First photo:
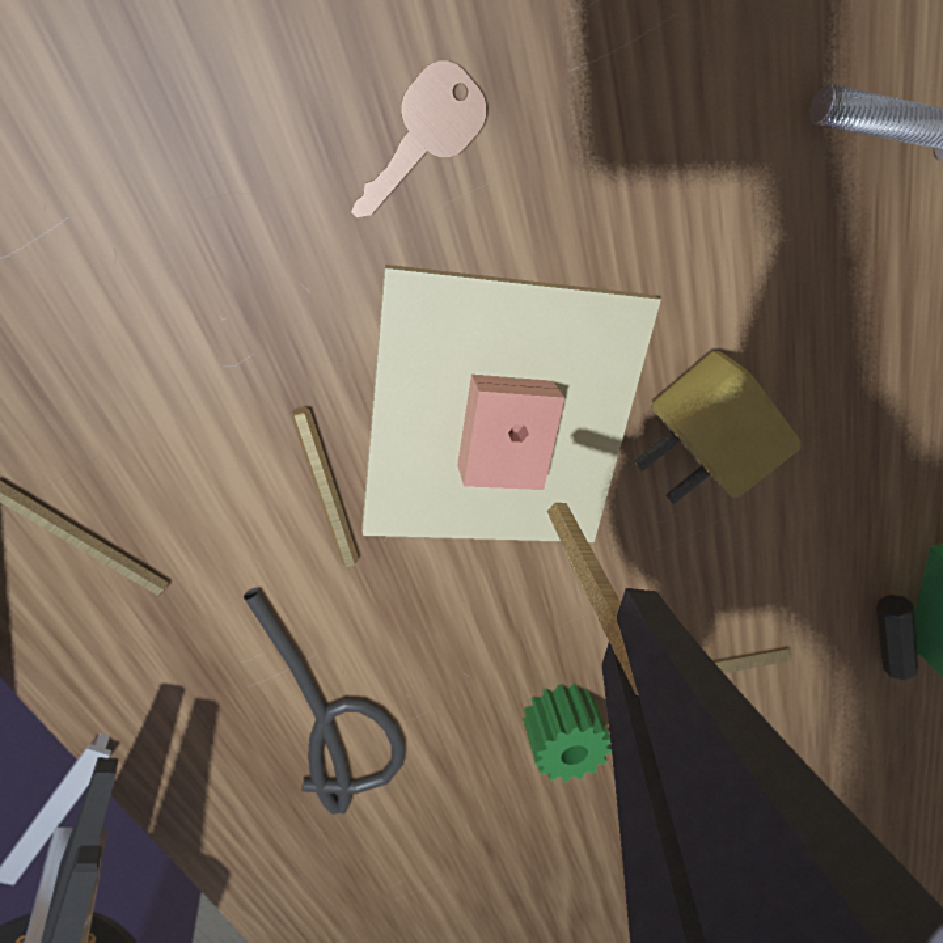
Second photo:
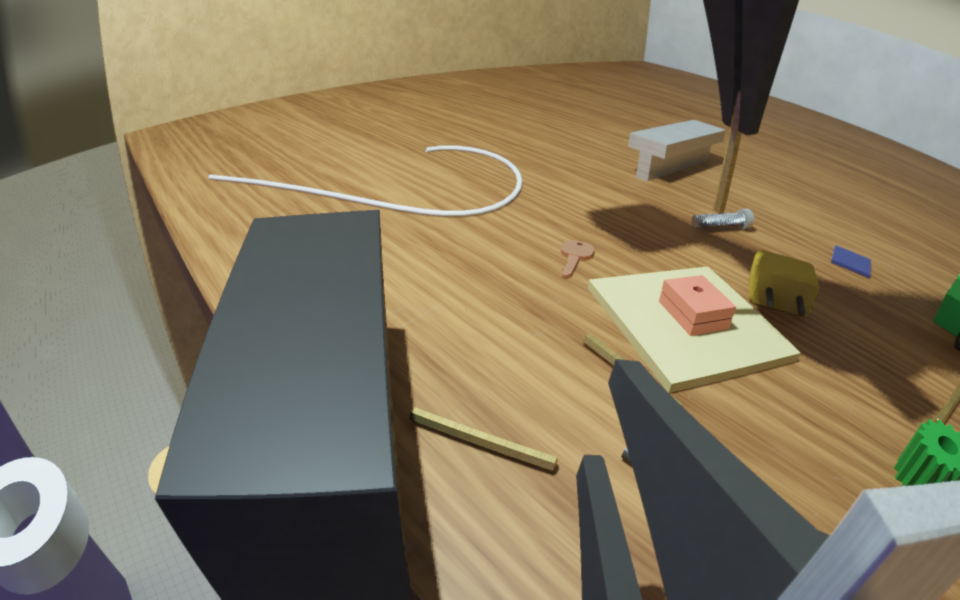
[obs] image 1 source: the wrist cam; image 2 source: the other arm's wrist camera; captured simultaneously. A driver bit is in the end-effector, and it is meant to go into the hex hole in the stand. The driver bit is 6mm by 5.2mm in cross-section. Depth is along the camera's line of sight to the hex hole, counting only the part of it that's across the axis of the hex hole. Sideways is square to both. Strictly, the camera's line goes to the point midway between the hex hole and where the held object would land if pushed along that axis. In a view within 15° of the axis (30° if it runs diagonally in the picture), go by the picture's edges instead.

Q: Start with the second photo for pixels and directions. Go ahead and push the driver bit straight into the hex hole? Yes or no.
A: Yes. It's lined up and straight, so push it straight in.
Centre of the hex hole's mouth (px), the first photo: (518, 433)
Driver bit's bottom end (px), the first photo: (558, 510)
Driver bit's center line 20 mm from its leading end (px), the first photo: (583, 559)
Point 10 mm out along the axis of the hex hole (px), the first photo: (526, 448)
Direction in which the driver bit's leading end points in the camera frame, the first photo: [-0.16, -0.48, 0.86]
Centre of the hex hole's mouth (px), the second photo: (698, 289)
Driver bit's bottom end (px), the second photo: (718, 211)
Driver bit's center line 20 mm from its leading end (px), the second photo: (727, 172)
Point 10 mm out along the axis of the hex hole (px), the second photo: (702, 272)
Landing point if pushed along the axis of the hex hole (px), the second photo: (698, 289)
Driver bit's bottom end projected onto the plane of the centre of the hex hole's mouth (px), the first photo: (518, 433)
